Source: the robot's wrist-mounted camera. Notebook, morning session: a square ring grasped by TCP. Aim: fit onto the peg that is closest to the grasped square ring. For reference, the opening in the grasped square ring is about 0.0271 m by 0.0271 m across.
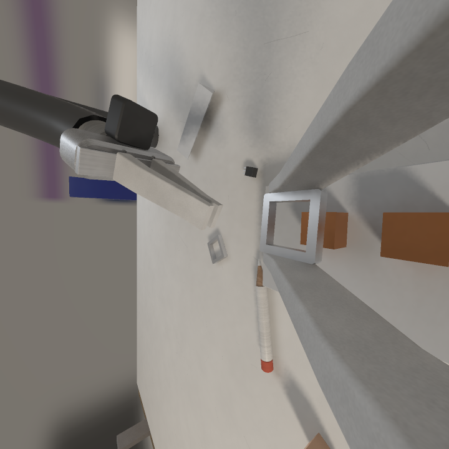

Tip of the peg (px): (316,229)
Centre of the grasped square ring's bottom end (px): (293,225)
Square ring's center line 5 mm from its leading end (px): (287,224)
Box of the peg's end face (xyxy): [300, 212, 336, 249]
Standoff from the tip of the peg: 34.7 mm
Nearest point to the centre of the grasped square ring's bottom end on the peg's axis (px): (286,231)
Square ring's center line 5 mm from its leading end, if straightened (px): (287,225)
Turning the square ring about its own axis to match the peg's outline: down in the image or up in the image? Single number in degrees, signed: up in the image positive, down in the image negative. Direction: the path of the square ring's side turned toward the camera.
0
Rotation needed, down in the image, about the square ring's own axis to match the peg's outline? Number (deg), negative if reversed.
0
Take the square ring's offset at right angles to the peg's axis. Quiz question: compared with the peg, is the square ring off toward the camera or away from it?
Toward it
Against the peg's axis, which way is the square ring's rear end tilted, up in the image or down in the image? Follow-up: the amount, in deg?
Up, 4°
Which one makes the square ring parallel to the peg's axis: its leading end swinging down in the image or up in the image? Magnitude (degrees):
Up, 4°
